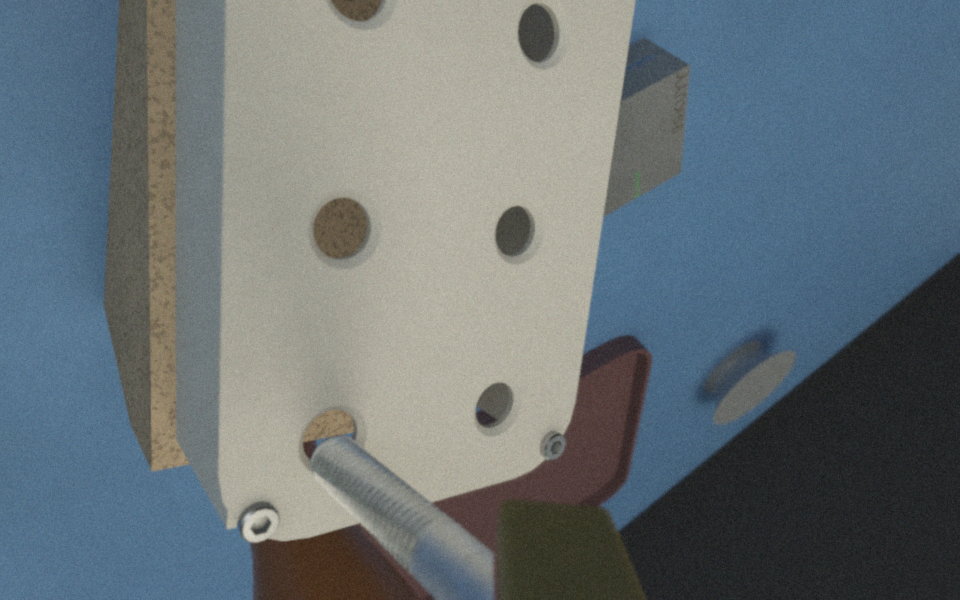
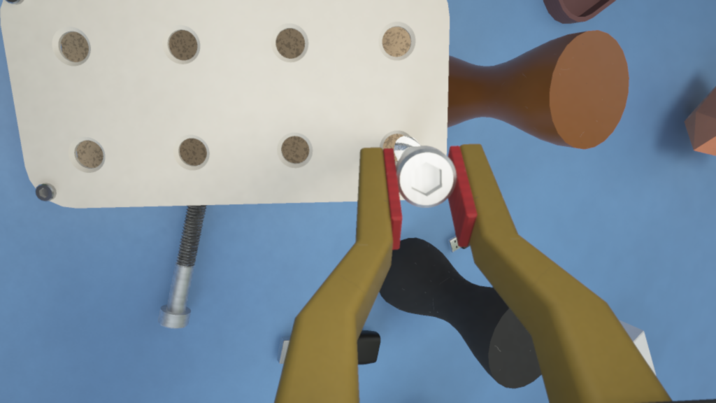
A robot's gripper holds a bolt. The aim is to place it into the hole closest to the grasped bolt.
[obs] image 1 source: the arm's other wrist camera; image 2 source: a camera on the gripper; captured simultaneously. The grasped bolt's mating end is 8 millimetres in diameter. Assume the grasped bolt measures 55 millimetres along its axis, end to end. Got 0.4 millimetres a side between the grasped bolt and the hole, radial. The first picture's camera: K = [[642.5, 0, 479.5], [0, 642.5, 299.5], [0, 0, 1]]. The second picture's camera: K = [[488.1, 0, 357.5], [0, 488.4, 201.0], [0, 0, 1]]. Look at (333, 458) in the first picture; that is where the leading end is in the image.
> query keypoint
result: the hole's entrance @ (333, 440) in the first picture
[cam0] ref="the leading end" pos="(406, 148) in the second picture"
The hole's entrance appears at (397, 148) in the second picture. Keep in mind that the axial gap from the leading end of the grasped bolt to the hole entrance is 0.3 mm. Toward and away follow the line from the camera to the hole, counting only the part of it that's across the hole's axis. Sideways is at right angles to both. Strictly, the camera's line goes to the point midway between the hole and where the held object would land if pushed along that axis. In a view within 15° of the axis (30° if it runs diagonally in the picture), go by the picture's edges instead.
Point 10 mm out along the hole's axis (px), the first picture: (364, 469)
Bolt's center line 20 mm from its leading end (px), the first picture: (400, 518)
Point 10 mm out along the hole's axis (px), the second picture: (400, 152)
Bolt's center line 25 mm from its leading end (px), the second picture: (413, 159)
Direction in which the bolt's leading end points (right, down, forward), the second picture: [0.02, -0.22, 0.98]
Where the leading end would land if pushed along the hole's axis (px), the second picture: (406, 148)
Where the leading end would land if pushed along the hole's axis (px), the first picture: (332, 457)
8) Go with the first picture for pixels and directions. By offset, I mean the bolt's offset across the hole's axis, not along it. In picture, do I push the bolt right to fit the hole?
Yes
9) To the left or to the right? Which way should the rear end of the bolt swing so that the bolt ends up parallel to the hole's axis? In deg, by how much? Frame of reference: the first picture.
2 deg left
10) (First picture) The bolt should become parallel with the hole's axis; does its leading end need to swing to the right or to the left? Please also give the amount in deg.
2 deg right
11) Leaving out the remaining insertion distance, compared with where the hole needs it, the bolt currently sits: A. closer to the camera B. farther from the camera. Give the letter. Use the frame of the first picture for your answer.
B
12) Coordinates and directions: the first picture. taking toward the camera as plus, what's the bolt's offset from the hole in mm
-2.2 mm
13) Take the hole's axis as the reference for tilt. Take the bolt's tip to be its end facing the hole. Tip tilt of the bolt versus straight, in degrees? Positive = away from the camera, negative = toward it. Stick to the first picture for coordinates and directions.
+2°
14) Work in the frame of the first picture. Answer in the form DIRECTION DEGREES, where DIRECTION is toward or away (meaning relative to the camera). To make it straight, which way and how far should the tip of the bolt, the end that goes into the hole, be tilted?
toward 2
